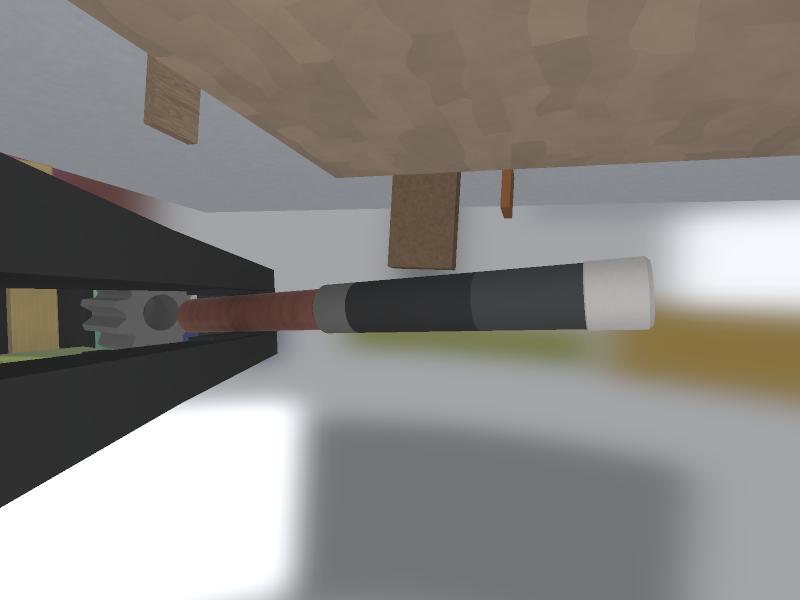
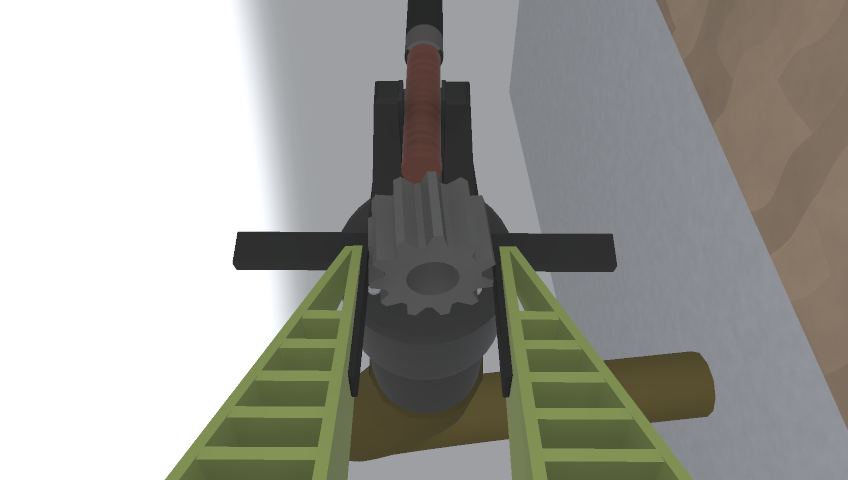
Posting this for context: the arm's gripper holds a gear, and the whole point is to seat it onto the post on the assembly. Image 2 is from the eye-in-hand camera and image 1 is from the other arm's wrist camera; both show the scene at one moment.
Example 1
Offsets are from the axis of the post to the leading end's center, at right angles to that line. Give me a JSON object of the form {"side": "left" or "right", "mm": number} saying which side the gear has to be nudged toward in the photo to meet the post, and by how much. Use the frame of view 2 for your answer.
{"side": "left", "mm": 1}
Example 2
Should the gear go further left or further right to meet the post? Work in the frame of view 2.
left
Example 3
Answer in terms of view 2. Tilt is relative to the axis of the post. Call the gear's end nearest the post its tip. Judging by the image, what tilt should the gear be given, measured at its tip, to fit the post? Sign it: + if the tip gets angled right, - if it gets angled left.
4°
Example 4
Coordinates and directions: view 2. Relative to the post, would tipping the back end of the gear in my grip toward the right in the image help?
No
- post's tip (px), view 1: (193, 315)
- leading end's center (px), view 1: (161, 312)
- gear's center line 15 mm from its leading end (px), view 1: (130, 310)
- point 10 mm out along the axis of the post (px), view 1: (169, 317)
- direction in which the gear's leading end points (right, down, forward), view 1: [0.89, 0.03, -0.46]
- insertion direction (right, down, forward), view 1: [0.88, -0.05, -0.46]
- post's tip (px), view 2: (421, 171)
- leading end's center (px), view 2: (426, 215)
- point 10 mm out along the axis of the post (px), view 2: (420, 203)
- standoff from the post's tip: 13 mm
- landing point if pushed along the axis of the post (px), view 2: (427, 171)
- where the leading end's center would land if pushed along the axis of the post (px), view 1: (192, 310)
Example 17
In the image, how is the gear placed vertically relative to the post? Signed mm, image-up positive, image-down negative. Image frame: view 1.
+1 mm
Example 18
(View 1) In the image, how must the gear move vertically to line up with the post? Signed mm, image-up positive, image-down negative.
-1 mm
